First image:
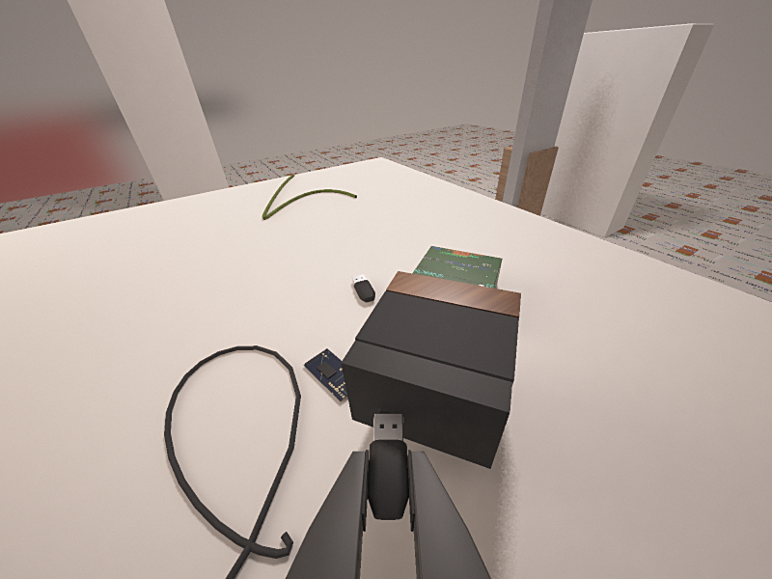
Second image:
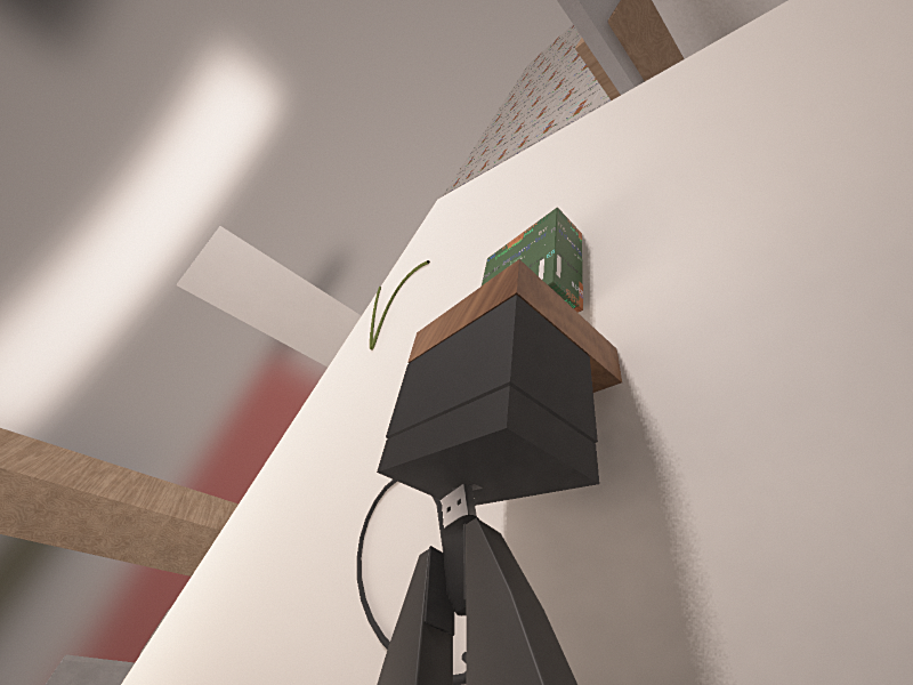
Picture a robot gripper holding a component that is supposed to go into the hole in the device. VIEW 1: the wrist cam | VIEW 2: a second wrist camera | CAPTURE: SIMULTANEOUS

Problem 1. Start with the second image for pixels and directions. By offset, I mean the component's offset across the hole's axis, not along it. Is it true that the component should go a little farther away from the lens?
Yes
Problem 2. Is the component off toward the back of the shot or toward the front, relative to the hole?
Toward the front
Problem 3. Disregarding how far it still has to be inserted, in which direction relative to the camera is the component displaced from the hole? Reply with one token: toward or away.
toward
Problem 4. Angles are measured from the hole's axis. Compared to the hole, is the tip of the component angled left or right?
Left.
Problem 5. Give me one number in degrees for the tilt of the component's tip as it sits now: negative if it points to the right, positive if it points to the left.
+14.4°
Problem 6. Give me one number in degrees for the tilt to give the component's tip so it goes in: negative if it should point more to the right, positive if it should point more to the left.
-14.4°
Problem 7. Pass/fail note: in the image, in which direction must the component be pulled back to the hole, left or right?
Right
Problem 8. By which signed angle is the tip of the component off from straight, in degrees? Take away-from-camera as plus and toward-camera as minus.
+15.7°
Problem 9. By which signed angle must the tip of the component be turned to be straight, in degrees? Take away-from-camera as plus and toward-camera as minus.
-15.7°
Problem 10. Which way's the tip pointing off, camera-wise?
Away from the camera.
